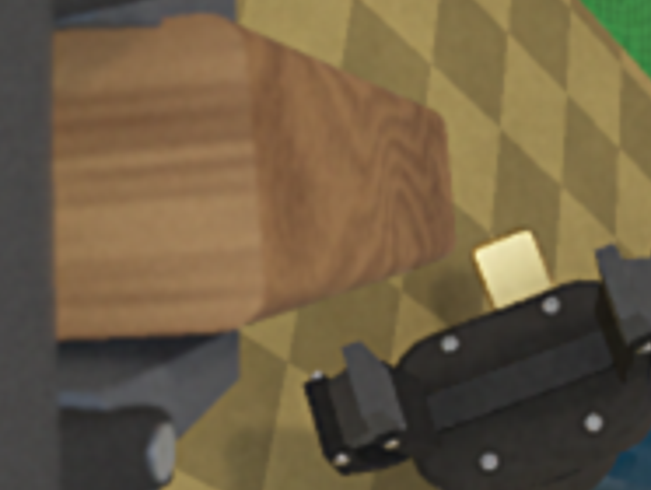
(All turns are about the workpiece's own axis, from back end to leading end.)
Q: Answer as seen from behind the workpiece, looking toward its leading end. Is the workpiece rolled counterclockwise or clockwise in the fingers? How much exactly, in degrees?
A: Counterclockwise, 5 degrees
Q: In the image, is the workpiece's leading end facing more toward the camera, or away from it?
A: Away
